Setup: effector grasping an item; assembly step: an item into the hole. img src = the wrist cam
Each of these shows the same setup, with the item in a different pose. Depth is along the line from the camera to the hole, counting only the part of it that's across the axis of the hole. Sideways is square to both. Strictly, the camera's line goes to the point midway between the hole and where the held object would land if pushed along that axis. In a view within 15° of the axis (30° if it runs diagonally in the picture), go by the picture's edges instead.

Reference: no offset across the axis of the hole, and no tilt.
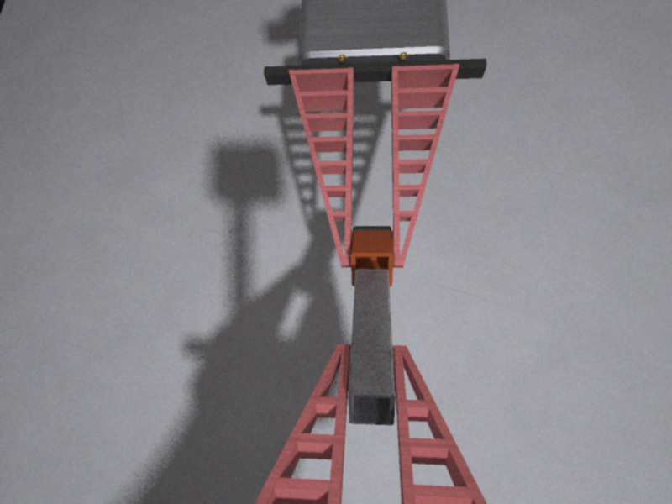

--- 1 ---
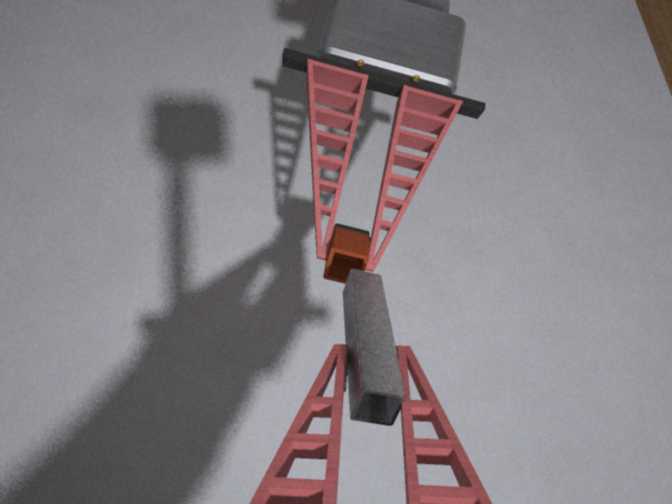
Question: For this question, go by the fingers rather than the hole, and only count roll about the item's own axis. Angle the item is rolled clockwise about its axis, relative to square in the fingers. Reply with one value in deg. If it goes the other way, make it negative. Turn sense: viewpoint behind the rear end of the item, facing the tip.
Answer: 17

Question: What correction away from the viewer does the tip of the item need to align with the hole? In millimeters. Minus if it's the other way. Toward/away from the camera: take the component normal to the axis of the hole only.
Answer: 5

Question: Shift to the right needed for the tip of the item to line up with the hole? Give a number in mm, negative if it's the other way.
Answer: -8

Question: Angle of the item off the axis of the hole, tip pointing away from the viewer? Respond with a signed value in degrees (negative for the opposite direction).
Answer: 2
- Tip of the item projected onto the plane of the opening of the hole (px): (362, 260)

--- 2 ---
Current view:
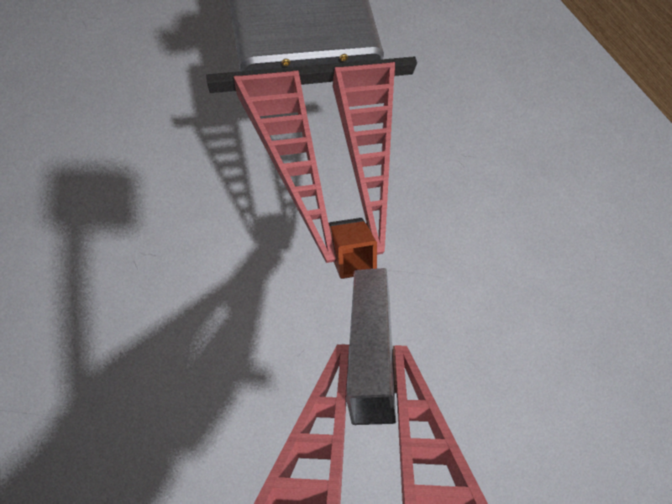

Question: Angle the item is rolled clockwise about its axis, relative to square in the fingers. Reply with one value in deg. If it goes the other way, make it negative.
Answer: -7

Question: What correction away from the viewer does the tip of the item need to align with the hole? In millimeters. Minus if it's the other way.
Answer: 1

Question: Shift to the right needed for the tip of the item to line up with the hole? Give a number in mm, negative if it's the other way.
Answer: -1
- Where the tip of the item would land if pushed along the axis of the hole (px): (359, 257)

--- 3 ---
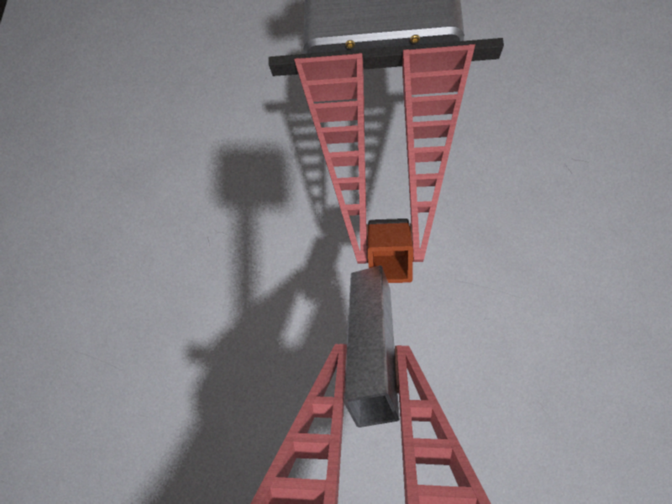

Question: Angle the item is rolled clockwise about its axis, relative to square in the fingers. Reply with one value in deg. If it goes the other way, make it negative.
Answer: -18

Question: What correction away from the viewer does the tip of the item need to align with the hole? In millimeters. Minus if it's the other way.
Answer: -8

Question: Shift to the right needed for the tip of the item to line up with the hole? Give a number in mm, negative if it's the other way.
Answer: 9

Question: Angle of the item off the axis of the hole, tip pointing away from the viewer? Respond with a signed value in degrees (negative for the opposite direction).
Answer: 0
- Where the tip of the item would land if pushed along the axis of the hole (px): (370, 279)
